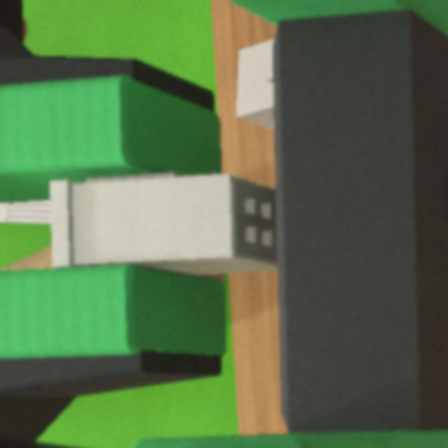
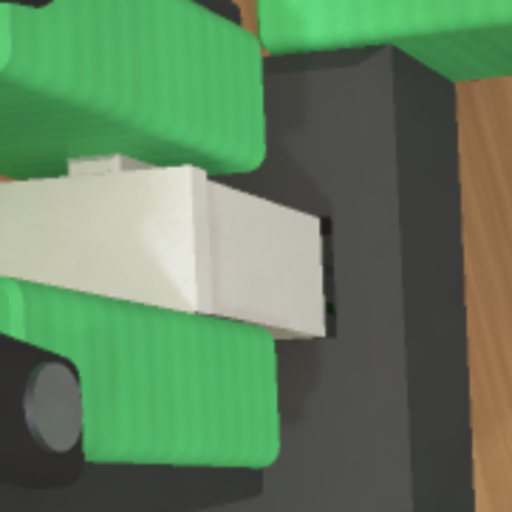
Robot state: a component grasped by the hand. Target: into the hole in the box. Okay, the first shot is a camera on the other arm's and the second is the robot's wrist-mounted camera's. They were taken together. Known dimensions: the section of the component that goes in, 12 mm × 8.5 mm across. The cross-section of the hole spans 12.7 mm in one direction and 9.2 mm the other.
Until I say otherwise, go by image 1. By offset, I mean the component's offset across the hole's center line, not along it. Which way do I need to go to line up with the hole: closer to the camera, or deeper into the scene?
Deeper into the scene.

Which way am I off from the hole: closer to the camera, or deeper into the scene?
Closer to the camera.
